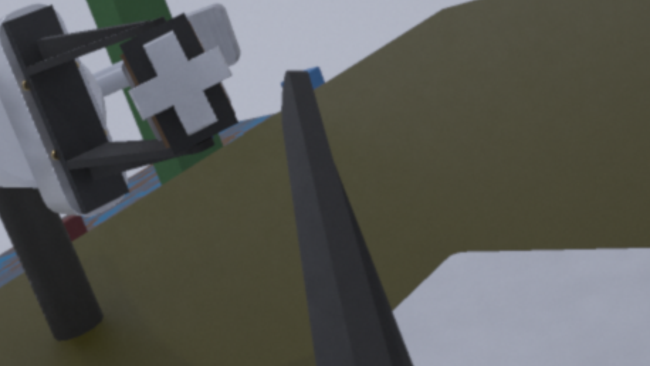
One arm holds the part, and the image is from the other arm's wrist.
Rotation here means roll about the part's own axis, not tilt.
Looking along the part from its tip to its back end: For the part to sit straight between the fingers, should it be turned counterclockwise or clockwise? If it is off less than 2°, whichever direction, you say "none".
Clockwise
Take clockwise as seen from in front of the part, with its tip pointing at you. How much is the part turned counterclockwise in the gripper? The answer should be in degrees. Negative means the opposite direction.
5
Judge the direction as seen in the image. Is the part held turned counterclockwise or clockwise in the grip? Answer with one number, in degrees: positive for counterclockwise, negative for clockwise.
5
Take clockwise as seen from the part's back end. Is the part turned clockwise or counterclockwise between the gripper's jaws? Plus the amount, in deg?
Clockwise, 5°
